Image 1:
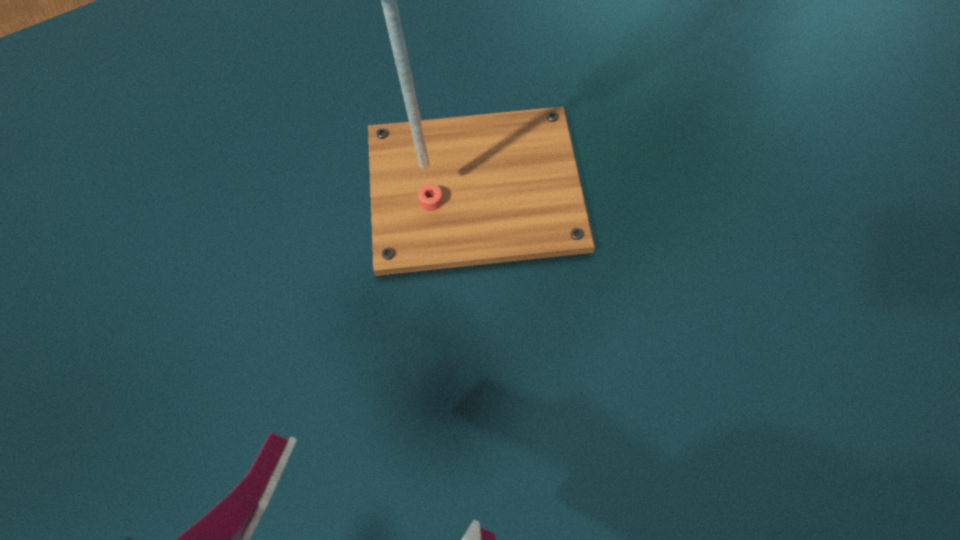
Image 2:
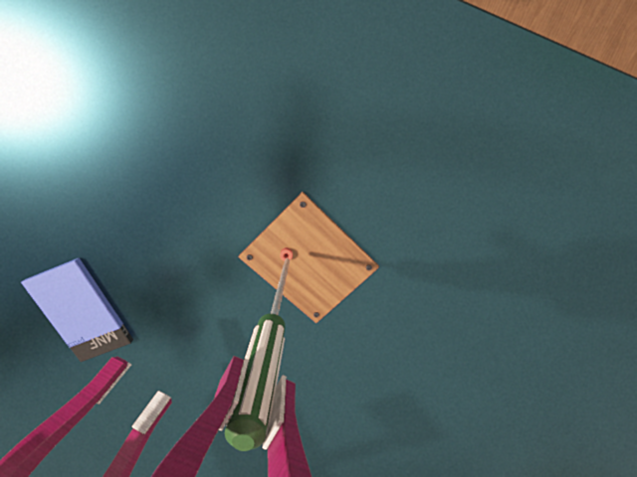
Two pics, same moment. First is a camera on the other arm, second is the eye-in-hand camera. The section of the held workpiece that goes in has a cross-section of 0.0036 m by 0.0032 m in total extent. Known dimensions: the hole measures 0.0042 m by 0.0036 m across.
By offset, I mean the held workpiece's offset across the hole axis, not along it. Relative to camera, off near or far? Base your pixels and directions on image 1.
Far
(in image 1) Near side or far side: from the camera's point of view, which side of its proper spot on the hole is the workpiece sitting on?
Far side
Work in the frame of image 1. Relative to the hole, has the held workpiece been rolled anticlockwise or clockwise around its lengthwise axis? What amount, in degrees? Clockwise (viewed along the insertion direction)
Can't tell exactly from this view: probably between 2° clockwise and 26° anticlockwise. I'd look again from closer, or from another side.
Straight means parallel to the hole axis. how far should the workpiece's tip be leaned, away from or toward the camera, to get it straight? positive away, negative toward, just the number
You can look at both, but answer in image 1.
-3°
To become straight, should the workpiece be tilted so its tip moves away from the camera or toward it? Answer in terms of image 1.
It should be tilted so its tip moves toward the camera.
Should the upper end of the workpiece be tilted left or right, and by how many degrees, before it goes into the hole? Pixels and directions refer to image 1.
Right, 2 degrees
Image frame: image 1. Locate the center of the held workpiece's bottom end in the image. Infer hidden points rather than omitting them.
[424, 165]
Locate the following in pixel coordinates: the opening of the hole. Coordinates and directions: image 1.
[429, 192]
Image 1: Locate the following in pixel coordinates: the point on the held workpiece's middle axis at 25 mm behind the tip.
[414, 119]
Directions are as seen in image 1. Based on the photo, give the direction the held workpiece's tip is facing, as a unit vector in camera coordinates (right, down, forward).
[0.05, 0.42, 0.91]
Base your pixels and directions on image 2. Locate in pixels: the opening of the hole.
[286, 255]
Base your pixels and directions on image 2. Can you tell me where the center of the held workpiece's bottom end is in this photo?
[287, 260]
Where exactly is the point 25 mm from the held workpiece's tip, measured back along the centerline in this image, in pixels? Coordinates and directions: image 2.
[283, 276]
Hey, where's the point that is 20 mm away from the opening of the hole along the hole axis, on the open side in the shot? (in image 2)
[285, 267]
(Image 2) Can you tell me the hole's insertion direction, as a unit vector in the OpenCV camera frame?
[-0.04, -0.34, 0.94]
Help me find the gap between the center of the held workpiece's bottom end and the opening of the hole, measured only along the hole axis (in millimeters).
13.1
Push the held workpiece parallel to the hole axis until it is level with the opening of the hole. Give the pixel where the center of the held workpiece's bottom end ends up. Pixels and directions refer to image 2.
[288, 253]
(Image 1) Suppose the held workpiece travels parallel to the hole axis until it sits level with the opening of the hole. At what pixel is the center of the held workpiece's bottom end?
[428, 187]
